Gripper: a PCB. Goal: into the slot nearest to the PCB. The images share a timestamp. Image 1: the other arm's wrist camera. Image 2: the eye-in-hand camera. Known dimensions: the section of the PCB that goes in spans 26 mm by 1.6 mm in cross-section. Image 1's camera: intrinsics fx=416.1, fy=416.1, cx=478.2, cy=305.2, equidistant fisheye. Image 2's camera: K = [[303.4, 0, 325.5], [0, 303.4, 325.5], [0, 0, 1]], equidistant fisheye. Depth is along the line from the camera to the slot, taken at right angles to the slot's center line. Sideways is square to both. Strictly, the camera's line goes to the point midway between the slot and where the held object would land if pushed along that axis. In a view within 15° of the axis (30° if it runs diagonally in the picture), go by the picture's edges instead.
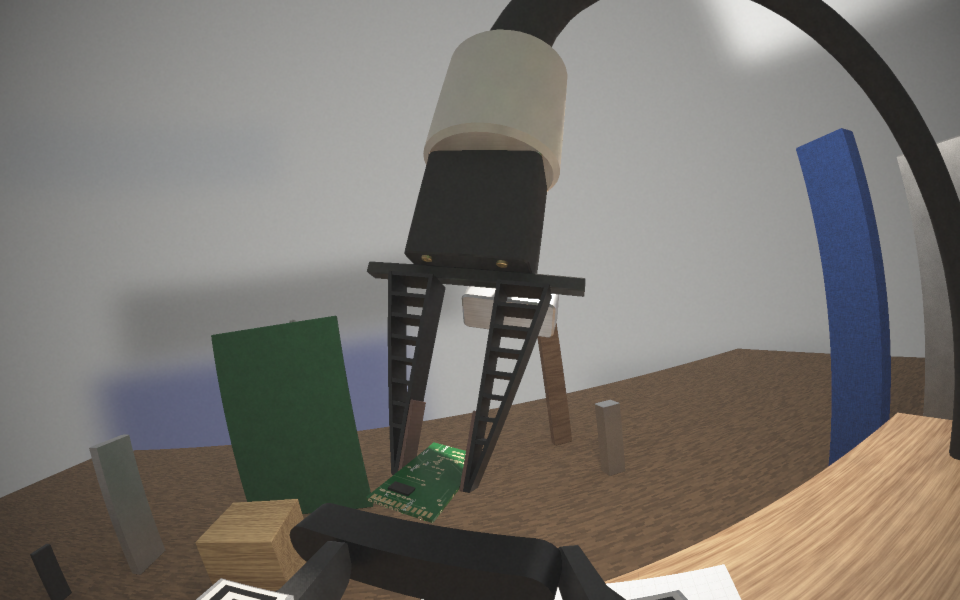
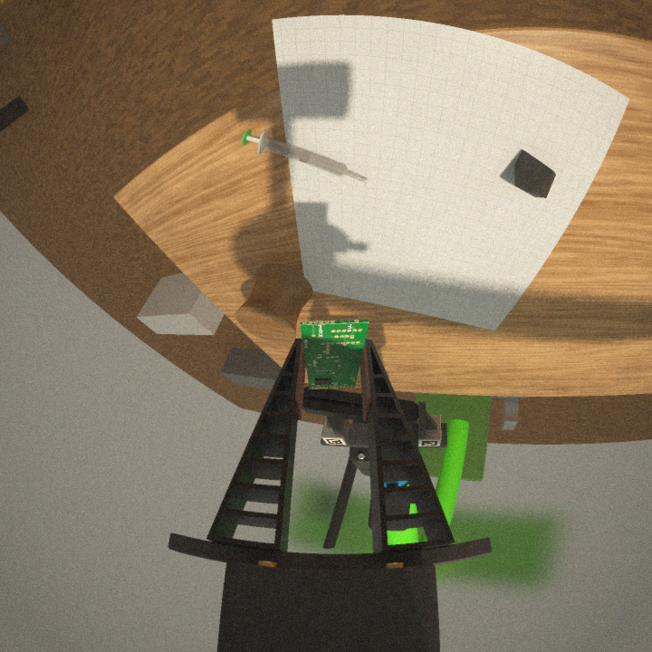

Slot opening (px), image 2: (329, 401)
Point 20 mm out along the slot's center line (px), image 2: (330, 394)
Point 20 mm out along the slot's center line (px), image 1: (397, 497)
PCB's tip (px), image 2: (332, 387)
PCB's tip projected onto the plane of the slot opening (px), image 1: (371, 539)
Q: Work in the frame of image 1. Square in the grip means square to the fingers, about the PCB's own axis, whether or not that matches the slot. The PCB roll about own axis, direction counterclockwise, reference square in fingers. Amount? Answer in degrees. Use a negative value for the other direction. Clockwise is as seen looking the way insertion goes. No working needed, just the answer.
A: 3.9
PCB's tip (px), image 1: (398, 510)
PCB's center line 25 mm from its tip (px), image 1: (424, 483)
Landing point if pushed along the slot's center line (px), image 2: (330, 394)
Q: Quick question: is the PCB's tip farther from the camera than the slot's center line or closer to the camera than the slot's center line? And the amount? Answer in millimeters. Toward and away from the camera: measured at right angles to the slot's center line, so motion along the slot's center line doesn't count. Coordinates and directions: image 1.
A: 3 mm farther
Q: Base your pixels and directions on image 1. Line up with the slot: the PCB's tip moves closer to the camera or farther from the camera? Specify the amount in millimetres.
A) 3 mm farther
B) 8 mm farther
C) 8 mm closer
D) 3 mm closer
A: D
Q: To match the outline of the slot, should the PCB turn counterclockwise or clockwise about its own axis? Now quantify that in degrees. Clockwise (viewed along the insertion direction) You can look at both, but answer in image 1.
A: 11.6° clockwise
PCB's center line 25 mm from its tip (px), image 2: (332, 369)
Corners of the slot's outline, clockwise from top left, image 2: (308, 395), (350, 402), (350, 406), (307, 399)
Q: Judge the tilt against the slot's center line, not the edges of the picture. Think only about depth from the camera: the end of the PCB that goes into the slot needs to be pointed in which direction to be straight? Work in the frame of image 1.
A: Away from the camera
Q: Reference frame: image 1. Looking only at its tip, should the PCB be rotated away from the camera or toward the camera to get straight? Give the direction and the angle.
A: Away from the camera, 7.1°
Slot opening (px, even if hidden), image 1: (368, 527)
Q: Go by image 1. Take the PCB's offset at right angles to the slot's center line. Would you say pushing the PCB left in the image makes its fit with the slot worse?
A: No
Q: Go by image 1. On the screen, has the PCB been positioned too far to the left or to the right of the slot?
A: It has been positioned too far to the right.
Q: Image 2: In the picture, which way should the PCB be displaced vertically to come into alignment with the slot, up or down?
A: Down
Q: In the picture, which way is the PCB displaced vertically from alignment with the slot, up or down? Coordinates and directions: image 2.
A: Up
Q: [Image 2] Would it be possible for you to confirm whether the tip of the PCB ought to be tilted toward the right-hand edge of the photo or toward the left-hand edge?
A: It ought to be tilted toward the left-hand edge.
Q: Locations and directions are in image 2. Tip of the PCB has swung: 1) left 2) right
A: 2
